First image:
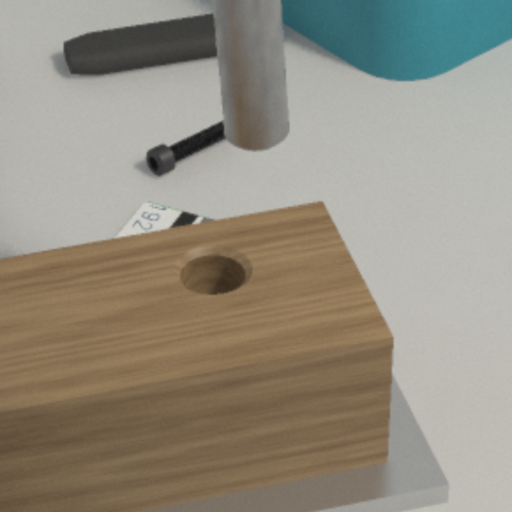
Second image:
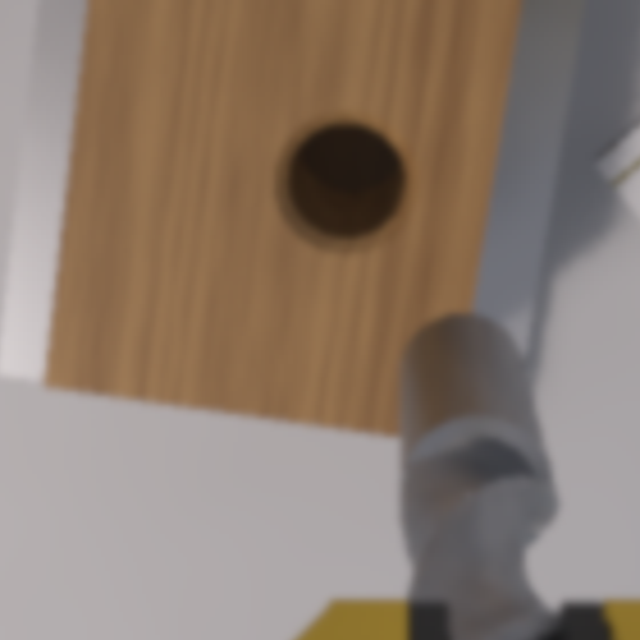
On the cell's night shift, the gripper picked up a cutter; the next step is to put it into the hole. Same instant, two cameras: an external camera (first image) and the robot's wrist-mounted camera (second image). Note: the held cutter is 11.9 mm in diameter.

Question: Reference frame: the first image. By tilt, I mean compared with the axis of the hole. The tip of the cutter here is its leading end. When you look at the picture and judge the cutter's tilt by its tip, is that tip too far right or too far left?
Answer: The tip is too far right.

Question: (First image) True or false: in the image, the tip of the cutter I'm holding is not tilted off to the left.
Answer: True

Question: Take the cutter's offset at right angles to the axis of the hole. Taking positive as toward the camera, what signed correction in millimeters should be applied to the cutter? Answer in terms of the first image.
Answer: +16 mm

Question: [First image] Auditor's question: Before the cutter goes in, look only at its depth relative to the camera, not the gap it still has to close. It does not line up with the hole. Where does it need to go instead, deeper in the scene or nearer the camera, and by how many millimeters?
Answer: Nearer the camera, 16 mm

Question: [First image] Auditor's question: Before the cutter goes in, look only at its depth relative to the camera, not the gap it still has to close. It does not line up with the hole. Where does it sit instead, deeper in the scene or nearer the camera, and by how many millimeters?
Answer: Deeper in the scene, 16 mm

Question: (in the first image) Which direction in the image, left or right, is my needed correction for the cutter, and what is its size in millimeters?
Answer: Left, 8 mm
